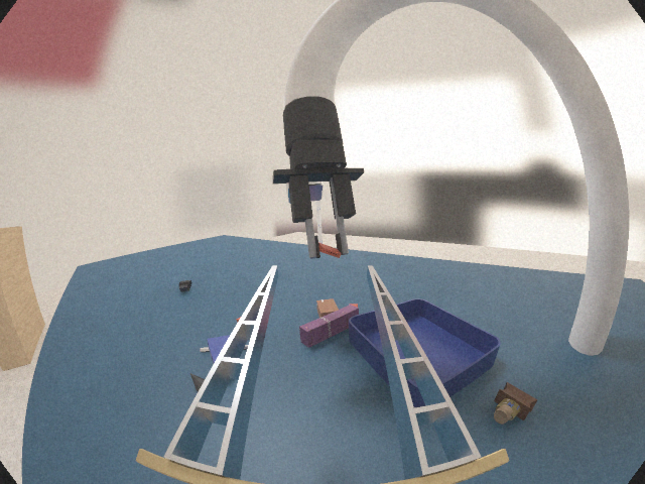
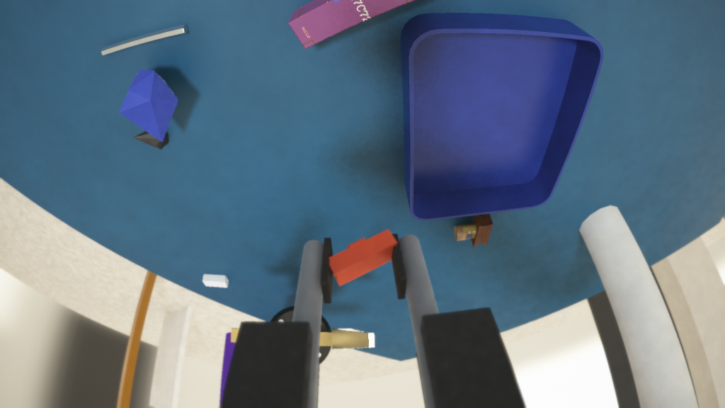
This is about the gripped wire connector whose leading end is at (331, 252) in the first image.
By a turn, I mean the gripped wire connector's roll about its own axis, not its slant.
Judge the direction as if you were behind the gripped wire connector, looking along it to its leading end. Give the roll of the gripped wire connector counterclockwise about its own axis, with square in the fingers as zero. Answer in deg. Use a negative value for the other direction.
25
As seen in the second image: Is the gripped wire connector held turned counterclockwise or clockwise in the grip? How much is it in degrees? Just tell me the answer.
Counterclockwise, 25°
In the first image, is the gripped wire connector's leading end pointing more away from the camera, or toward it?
Toward
